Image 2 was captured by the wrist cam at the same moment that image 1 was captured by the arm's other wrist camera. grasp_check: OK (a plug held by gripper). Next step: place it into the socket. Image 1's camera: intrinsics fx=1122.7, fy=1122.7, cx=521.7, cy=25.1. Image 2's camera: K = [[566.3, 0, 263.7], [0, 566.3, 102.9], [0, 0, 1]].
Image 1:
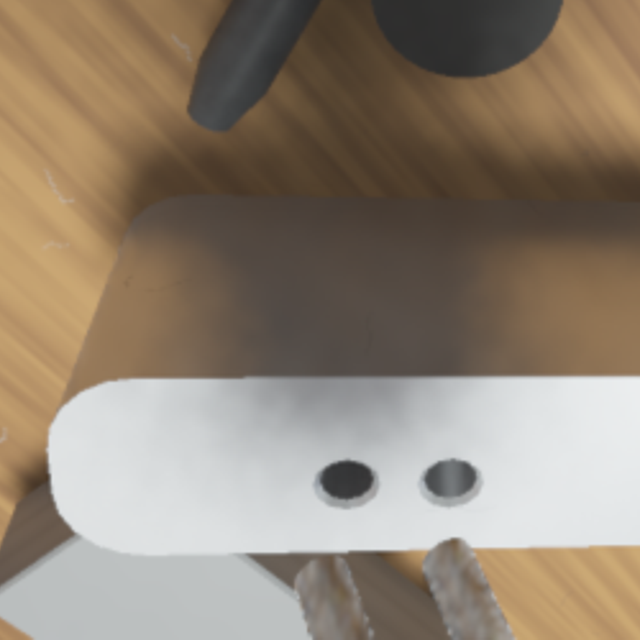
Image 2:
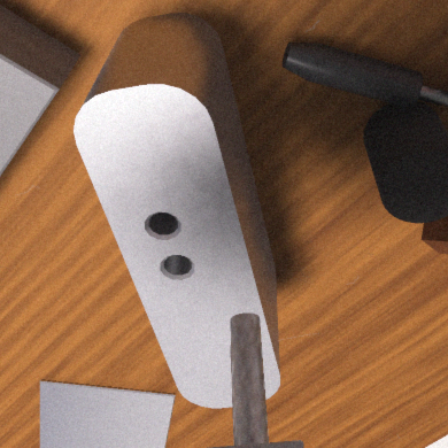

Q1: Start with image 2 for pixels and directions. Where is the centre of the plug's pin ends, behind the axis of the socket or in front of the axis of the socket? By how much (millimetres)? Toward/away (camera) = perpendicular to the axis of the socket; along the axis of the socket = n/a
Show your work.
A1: Image 2: tip at [244, 332], socket at [170, 247]
Image 1: tip at [385, 566], socket at [399, 484]
Let g be the gap along the axis, d the offset away from image 2's camera, and s the offset to the right in image 2
s ≈ 15.4 mm
In image 2 it looks 12.0 mm out along the axis: 0.7 g + 0.71 d - 0.06 s = 12.0
In image 1 it looks -1.2 mm across the axis (right is positive): 0.94 d + 0.33 s = -1.2
Solving: g = 25.2 mm, d = -6.7 mm
Final answer: 6.7 mm in front

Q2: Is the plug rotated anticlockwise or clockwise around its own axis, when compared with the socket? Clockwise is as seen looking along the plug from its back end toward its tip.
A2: Clockwise

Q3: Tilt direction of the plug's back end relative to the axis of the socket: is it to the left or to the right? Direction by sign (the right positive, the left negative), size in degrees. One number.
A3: 6

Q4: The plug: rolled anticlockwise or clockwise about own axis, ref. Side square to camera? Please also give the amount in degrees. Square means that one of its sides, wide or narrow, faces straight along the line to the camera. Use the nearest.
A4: 2 degrees clockwise

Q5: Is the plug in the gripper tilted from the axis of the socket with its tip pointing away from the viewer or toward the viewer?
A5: Toward

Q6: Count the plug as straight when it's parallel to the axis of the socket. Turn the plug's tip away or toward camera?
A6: away

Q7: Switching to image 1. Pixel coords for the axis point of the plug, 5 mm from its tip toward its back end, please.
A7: [403, 613]

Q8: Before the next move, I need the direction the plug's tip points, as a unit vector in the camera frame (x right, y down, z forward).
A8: [-0.41, -0.40, 0.82]

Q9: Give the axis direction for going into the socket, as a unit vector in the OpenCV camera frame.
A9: [-0.10, -0.41, 0.91]

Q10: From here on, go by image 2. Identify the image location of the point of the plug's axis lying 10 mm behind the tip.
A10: [247, 396]

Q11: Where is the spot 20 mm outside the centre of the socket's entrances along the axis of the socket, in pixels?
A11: [156, 326]

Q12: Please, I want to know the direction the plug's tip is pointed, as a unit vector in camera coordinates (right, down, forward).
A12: [-0.08, -0.74, 0.66]

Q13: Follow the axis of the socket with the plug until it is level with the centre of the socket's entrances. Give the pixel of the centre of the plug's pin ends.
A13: [246, 229]

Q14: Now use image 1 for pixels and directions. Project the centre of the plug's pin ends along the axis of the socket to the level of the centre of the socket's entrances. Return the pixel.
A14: [388, 370]

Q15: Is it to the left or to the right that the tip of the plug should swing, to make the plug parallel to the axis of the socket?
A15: Right

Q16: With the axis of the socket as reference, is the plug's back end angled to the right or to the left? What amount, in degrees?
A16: 19 degrees right
